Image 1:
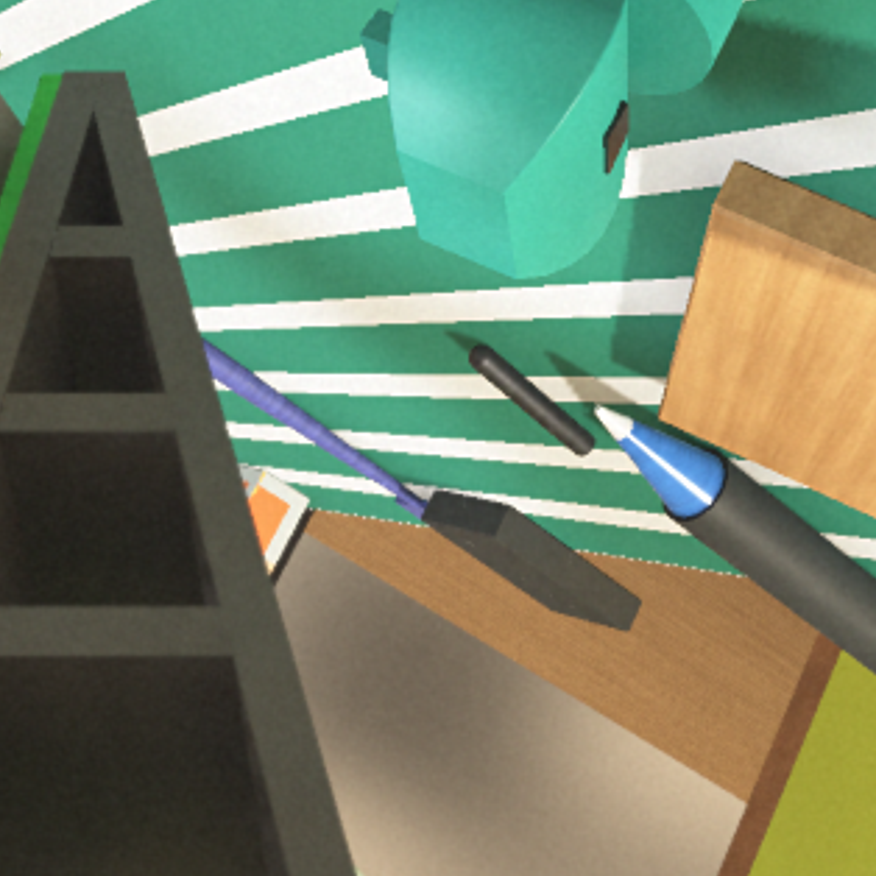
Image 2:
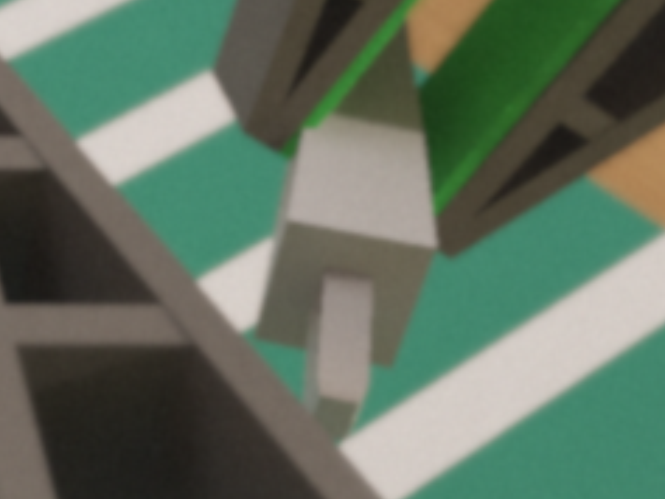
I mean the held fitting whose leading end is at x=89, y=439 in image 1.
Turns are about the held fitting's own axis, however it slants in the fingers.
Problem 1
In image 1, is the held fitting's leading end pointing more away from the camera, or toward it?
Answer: away
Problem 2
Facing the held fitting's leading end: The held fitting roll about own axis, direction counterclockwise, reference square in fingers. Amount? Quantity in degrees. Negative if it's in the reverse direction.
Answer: 26.0
